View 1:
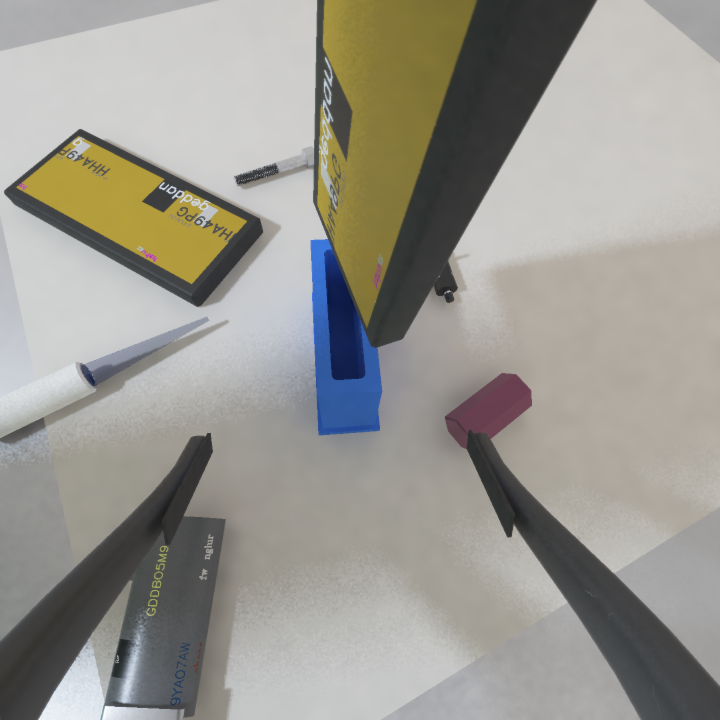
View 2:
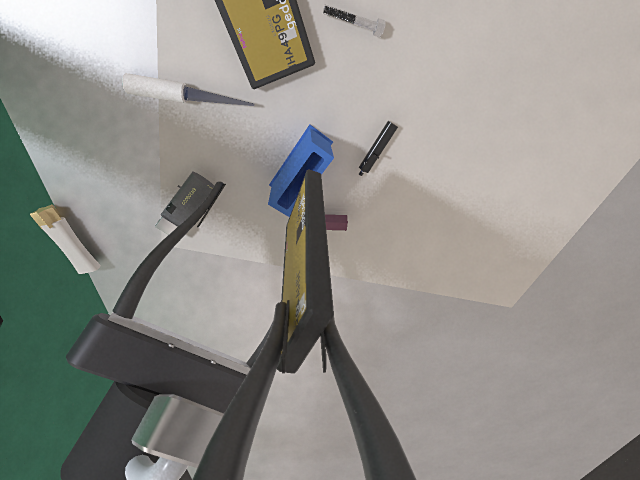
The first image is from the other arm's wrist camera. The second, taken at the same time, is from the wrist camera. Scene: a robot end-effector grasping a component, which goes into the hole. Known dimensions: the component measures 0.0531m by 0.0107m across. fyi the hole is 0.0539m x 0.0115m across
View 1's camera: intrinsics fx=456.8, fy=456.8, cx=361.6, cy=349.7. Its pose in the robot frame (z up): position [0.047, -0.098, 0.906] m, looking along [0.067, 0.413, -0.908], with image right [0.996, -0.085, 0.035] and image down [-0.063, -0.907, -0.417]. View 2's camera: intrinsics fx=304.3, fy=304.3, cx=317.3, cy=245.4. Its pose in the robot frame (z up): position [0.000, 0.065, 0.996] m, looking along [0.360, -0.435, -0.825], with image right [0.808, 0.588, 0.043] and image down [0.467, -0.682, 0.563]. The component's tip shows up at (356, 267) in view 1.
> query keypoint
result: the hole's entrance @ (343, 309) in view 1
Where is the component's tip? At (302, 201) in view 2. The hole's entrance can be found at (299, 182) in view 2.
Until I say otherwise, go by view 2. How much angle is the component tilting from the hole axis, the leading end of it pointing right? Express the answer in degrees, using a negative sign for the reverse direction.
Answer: 0

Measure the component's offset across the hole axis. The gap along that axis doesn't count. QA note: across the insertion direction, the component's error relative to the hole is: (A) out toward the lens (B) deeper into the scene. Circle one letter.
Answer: B

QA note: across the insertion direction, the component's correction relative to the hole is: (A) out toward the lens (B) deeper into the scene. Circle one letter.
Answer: A

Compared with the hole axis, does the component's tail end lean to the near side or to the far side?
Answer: Far side

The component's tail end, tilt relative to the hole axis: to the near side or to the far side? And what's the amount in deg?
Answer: Far side, 7°

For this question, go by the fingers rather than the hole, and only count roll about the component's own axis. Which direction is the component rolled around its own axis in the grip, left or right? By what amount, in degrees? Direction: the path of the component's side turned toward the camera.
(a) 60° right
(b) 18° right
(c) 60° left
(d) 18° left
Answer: b

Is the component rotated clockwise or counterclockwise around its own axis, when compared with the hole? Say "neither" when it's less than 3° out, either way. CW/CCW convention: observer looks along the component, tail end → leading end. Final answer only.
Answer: Counterclockwise

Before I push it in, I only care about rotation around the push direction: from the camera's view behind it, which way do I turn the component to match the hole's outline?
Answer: Clockwise

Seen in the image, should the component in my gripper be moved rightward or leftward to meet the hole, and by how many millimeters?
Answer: Leftward, 2 mm

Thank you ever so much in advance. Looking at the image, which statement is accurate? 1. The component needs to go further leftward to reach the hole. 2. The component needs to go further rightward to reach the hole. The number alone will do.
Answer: 1
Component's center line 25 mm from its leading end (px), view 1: (366, 219)
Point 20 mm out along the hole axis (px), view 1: (343, 279)
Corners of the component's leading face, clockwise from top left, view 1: (317, 203), (340, 198), (398, 336), (374, 345)
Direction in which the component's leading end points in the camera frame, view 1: [-0.11, 0.32, 0.94]
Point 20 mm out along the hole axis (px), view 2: (299, 192)
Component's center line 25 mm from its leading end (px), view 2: (302, 221)
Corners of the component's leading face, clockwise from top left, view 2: (308, 170), (319, 173), (297, 227), (288, 225)
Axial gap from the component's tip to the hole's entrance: 28 mm
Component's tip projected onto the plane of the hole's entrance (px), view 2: (302, 186)
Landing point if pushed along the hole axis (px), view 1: (354, 312)

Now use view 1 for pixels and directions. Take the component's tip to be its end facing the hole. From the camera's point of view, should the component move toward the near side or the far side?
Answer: Toward the far side.
